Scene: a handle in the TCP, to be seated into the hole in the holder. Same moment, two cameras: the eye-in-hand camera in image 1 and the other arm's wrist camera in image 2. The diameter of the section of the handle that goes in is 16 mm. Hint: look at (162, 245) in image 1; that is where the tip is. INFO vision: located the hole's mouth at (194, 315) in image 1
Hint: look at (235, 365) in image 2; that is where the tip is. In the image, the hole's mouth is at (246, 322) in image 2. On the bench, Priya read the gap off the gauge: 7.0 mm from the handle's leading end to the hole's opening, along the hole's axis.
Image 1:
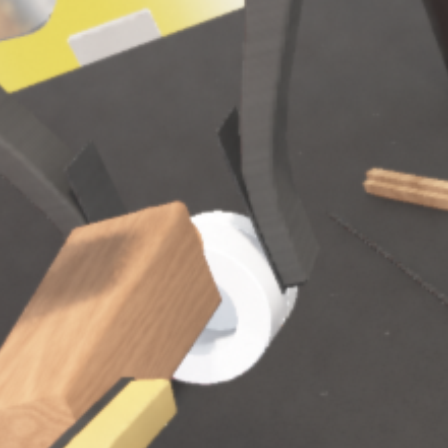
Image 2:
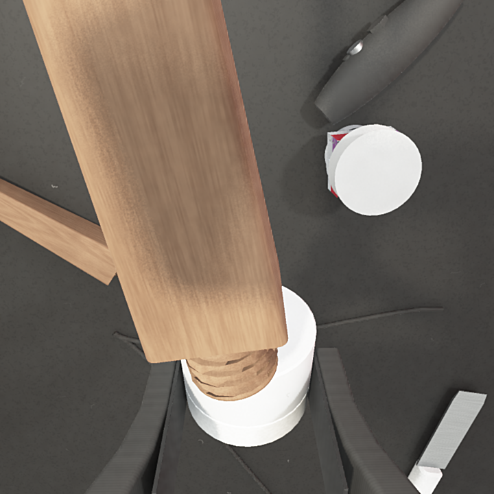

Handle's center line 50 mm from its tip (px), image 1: (103, 338)
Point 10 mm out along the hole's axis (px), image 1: (178, 333)
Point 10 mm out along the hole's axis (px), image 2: (246, 288)
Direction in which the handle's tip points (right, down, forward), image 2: [0.16, 0.81, 0.56]
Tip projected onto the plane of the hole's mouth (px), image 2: (236, 389)
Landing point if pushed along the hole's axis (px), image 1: (174, 235)
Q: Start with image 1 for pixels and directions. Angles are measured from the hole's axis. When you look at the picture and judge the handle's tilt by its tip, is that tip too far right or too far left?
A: The tip is too far left.
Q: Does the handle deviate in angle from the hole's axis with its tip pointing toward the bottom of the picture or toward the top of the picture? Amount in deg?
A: Down, 0.5°
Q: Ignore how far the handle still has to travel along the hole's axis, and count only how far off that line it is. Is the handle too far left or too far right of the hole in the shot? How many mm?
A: Left, 1.7 mm
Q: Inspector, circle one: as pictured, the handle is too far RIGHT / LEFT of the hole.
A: Left
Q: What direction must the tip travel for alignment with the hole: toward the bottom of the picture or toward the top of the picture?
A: Down
